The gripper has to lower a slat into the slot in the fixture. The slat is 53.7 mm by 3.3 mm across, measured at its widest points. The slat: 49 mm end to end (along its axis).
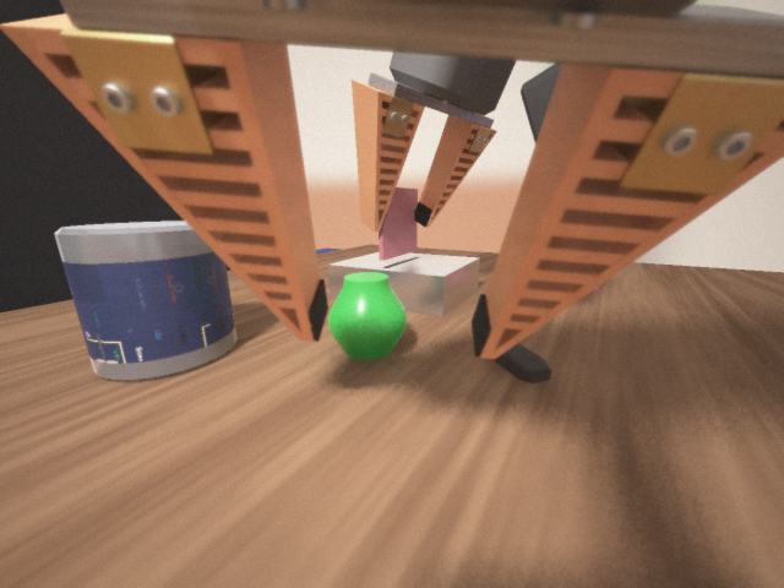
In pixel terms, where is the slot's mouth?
(403, 261)

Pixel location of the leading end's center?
(399, 255)

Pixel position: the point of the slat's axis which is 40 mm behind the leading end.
(399, 200)

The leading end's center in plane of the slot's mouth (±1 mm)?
no

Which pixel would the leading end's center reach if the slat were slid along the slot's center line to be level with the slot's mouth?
(399, 263)

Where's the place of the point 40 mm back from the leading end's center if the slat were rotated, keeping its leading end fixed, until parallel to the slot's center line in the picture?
(399, 200)

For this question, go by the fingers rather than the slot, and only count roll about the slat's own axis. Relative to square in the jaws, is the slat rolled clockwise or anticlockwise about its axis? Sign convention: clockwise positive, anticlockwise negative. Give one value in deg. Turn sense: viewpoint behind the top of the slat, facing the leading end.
-13

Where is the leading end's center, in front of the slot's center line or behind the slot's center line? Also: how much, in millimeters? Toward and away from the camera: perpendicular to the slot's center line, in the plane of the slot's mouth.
Can't tell exactly from this view: somewhere between 17.0 mm in front and 6.0 mm behind. I'd look again from closer, or from another side.
